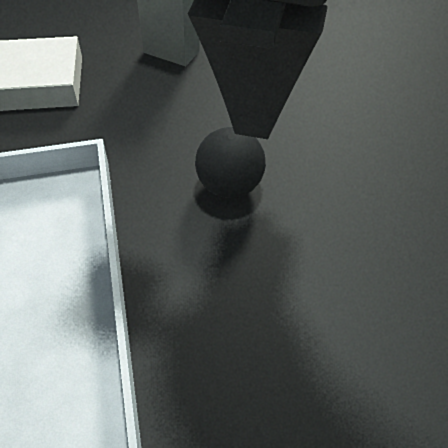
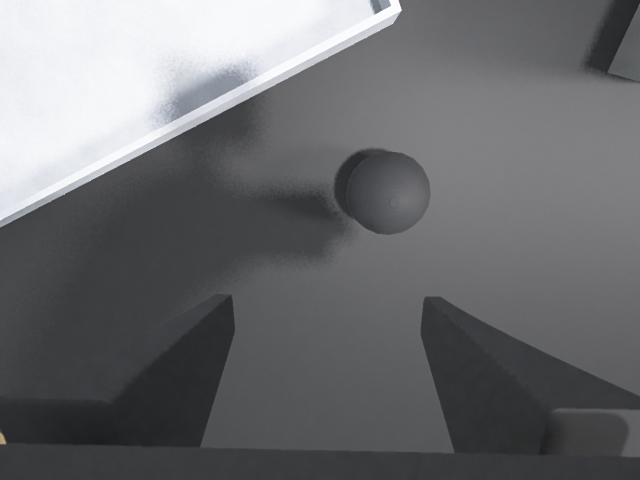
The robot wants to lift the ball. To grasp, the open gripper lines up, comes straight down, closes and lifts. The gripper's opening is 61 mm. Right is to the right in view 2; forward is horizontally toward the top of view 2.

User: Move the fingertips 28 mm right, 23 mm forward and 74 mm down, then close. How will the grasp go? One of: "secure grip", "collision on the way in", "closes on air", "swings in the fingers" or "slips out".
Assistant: slips out

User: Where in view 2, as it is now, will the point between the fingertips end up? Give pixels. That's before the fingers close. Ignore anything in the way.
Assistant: (383, 198)

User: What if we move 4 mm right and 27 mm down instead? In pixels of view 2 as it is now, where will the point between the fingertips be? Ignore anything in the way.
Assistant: (338, 278)

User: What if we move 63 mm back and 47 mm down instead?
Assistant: (326, 373)

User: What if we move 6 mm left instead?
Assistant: (308, 313)

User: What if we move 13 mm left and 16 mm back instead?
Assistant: (289, 353)
